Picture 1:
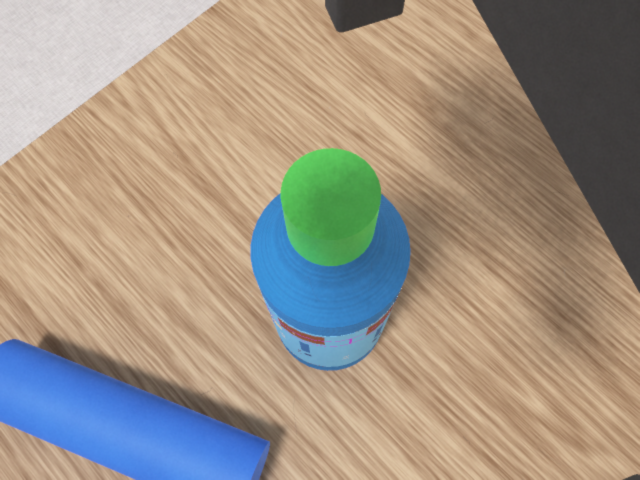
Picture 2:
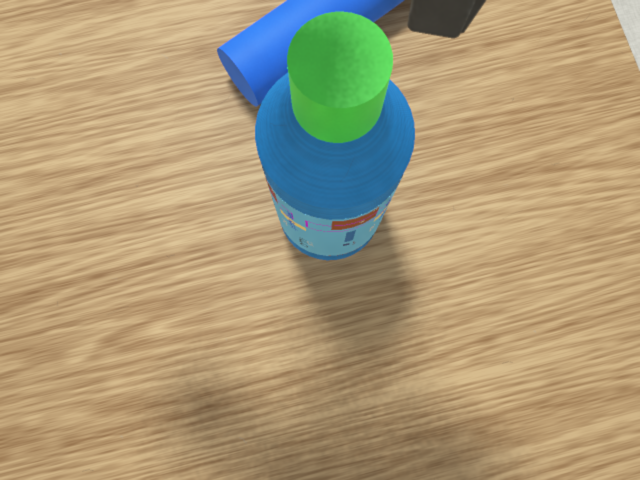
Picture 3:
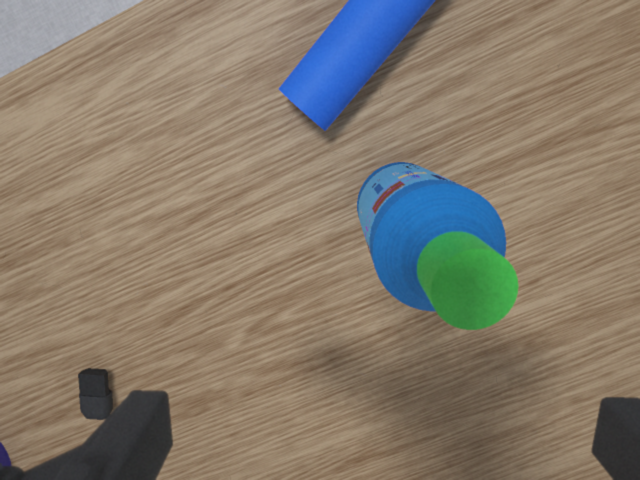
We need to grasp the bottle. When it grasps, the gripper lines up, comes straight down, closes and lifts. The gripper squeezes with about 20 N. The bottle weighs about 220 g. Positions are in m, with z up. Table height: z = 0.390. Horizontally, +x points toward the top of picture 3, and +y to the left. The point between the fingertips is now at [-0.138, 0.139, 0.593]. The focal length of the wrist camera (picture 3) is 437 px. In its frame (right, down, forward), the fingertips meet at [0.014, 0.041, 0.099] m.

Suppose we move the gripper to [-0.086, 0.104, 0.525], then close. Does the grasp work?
No.

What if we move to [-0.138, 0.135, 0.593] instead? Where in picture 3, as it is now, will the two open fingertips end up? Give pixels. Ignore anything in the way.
[190, 418] and [614, 425]

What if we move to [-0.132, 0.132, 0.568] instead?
[226, 345] and [571, 349]

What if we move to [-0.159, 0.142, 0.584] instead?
[178, 466] and [549, 472]
